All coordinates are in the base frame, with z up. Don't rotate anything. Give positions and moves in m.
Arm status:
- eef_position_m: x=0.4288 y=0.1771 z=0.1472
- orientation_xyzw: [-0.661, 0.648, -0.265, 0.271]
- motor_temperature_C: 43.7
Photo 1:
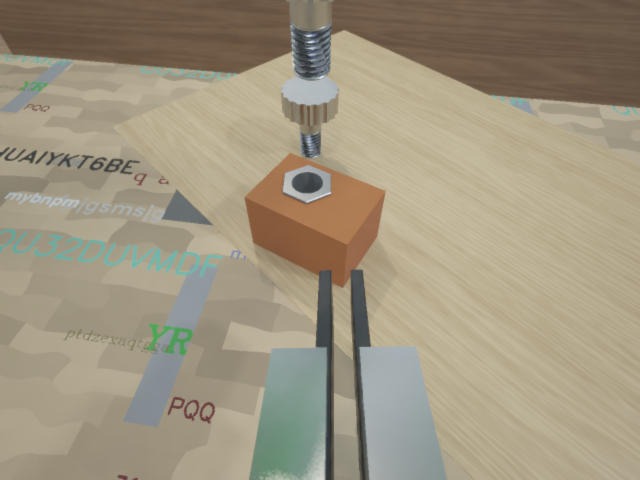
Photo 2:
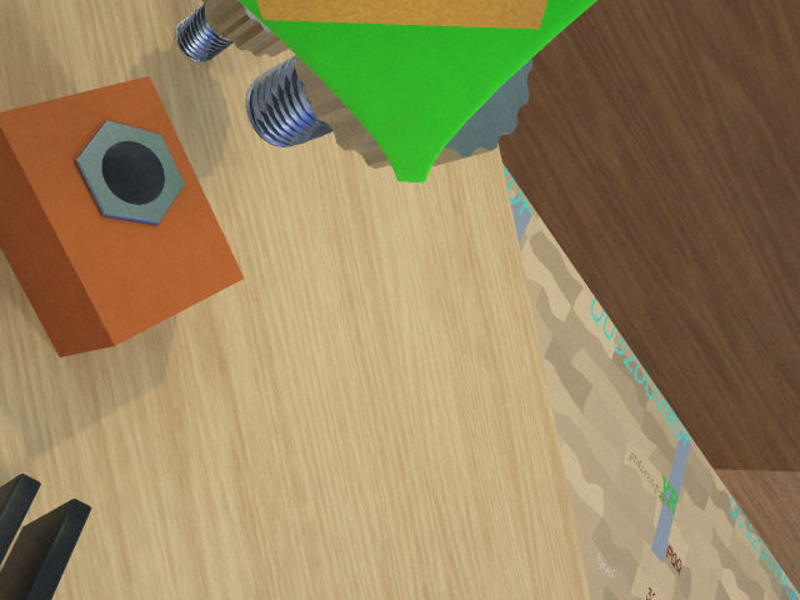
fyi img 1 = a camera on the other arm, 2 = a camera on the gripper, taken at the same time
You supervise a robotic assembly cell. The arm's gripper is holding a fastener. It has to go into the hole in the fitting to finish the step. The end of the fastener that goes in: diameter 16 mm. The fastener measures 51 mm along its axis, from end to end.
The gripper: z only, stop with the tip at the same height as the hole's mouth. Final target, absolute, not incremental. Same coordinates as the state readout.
x=0.4288 y=0.1771 z=0.0818
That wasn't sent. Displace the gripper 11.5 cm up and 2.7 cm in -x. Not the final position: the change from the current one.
x=-0.0270 y=0.0000 z=0.1150
